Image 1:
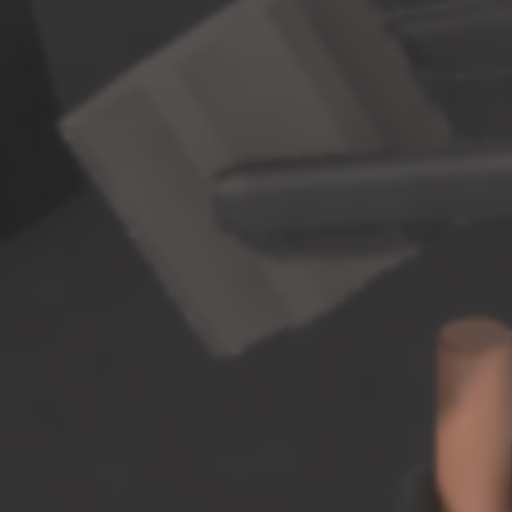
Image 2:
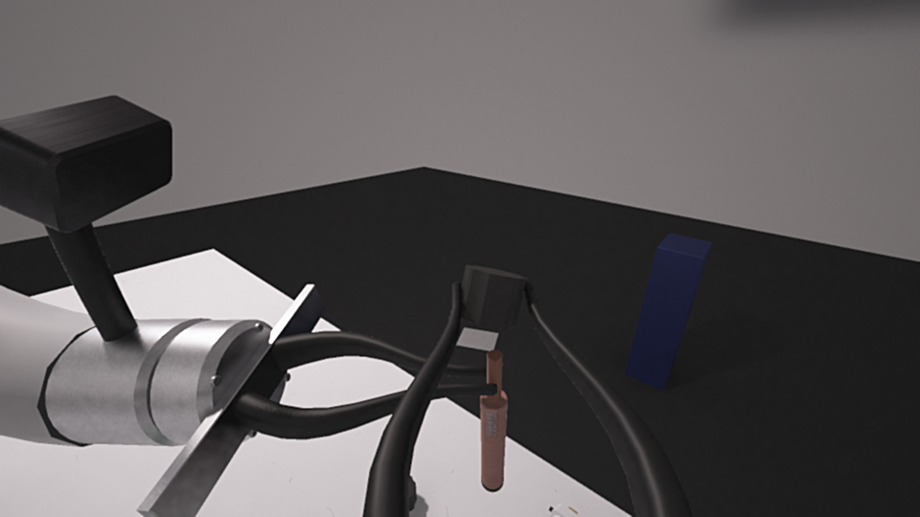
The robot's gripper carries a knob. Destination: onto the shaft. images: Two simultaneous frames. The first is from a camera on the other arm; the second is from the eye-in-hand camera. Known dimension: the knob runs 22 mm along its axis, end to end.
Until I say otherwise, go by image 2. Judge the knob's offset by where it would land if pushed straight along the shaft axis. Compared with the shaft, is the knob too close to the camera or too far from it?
Too far

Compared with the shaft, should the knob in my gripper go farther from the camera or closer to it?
It should go closer to the camera.

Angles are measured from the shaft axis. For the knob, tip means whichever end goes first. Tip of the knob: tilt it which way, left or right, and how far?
11° to the right

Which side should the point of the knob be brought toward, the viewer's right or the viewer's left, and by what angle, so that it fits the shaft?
The viewer's right, 11°

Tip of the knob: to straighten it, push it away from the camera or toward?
Away

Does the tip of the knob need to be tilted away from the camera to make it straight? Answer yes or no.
yes
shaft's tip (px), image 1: [475, 334]
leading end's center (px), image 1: [340, 263]
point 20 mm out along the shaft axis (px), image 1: [477, 125]
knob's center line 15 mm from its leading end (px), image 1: [244, 114]
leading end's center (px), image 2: [486, 319]
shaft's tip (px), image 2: [494, 354]
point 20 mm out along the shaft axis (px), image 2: [495, 321]
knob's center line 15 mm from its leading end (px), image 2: [492, 287]
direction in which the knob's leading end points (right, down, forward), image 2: [-0.20, 0.98, 0.07]
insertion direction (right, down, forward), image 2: [0.02, 0.83, 0.55]
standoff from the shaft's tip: 9.7 mm
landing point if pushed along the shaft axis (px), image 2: [486, 334]
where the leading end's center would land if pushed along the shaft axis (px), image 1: [343, 362]

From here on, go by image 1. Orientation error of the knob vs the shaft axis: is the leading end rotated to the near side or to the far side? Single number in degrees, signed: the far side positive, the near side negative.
-10
